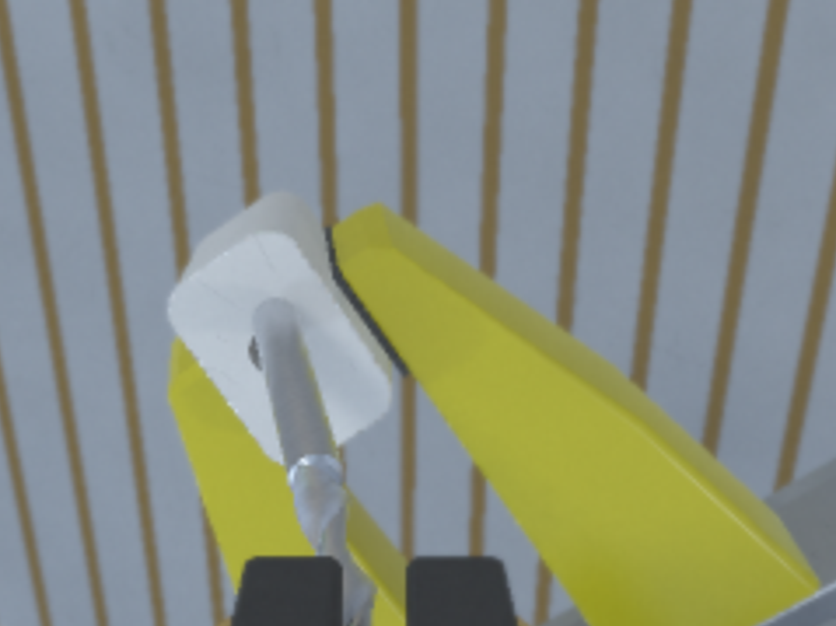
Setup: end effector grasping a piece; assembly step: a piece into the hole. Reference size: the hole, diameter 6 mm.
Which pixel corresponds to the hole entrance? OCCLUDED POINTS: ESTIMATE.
(273,351)

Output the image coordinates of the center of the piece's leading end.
(274,317)

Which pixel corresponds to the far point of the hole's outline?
(267,374)

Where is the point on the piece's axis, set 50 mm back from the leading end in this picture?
(340,570)

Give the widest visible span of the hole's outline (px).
50 px

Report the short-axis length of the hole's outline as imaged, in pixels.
48 px

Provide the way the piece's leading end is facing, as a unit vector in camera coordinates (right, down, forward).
[-0.17, -0.63, 0.76]

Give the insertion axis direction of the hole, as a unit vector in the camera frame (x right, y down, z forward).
[0.00, -0.46, 0.89]

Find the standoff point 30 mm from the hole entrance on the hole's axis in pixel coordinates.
(253,436)

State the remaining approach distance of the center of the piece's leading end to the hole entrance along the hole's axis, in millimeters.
1 mm

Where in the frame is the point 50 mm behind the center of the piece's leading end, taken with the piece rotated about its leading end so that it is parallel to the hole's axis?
(235,472)

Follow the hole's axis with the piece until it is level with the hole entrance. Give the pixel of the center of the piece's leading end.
(275,314)

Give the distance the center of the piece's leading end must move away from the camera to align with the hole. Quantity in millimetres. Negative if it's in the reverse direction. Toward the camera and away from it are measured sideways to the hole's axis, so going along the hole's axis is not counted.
4

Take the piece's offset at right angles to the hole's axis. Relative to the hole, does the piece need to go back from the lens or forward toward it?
Back from the lens, 4 mm.

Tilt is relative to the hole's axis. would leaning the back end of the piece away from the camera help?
no

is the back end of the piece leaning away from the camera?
yes

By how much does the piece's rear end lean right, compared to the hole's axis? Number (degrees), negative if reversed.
13

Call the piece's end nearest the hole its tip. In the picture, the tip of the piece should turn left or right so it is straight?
right

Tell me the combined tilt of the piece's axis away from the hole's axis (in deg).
15°
